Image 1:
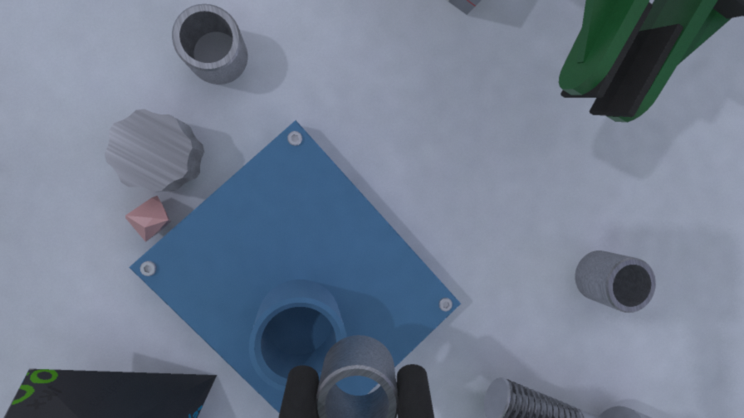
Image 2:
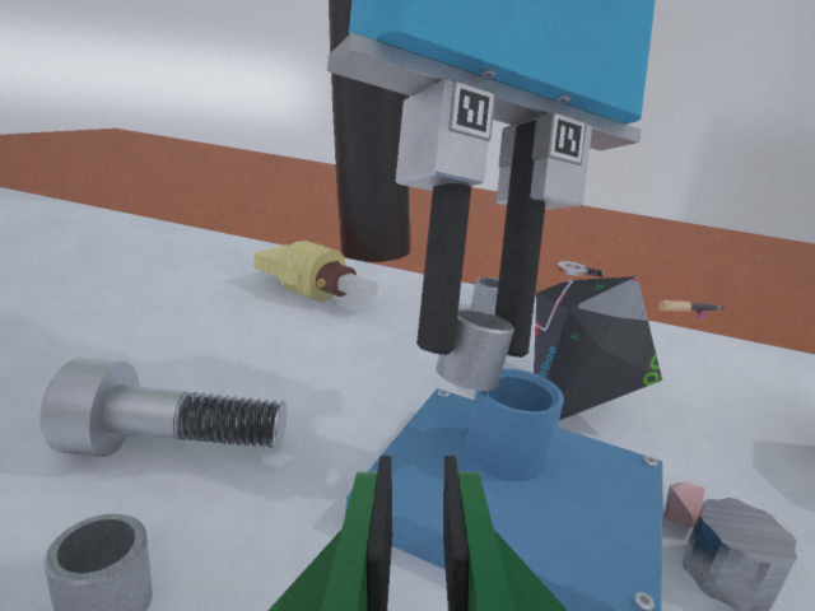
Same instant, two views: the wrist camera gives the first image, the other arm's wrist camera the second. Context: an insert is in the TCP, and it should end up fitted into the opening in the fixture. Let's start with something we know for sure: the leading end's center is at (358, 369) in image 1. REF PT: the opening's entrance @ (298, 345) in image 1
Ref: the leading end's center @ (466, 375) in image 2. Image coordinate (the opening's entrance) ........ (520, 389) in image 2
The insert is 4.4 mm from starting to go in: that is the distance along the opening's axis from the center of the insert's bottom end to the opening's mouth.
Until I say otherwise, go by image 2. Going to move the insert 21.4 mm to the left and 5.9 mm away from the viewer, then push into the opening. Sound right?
No. That move goes the wrong way. Swing the insert's rear end 5° to the left and 8° toward the viewer, pivoting on its leading end. Shift the insert 21.4 mm to the right and 5.9 mm away from the viewer. Then push it straight in.
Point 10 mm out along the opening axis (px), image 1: (298, 355)
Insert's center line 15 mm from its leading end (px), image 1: (357, 391)
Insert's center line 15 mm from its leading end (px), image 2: (476, 340)
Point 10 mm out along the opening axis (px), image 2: (524, 367)
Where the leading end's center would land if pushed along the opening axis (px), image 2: (465, 385)
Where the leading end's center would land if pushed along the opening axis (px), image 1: (357, 364)
